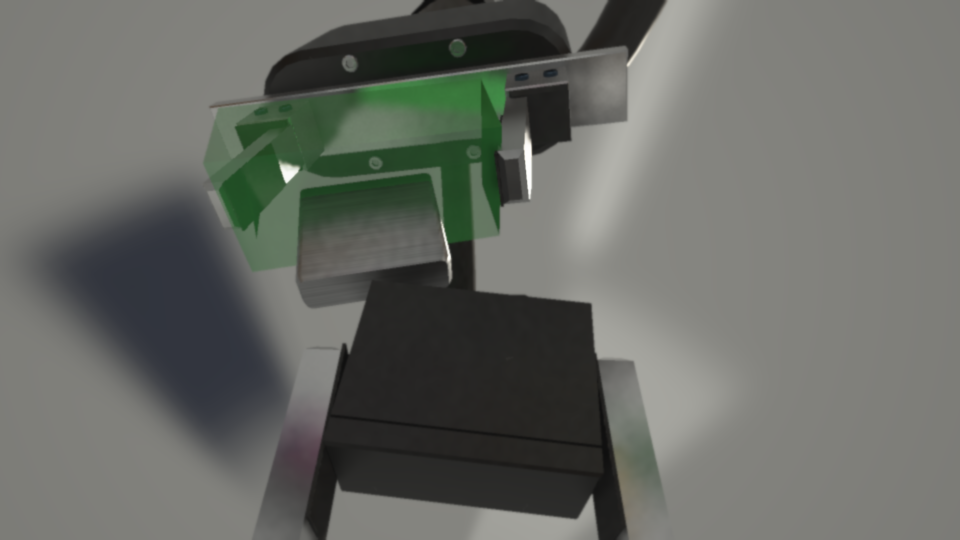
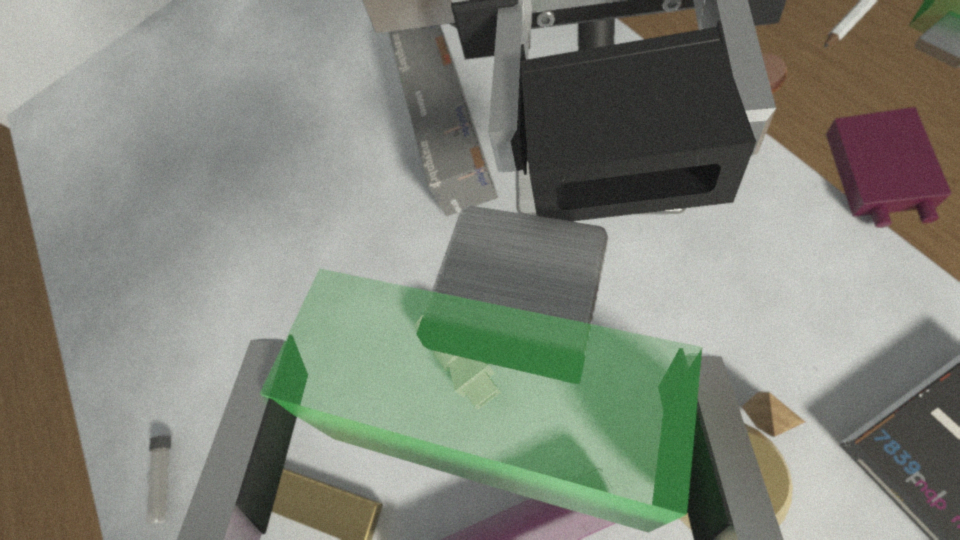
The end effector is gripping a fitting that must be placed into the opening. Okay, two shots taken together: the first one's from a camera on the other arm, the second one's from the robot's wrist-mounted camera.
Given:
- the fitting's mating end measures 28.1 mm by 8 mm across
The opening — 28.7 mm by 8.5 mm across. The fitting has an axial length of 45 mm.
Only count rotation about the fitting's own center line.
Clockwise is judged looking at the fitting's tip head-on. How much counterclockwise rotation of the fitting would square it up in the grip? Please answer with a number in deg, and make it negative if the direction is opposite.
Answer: 9
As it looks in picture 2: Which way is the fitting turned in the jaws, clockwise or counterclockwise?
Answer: Counterclockwise
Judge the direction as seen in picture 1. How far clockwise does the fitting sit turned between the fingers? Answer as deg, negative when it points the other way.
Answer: 9
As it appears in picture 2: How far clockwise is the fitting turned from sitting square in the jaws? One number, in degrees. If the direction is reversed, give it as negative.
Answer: -9
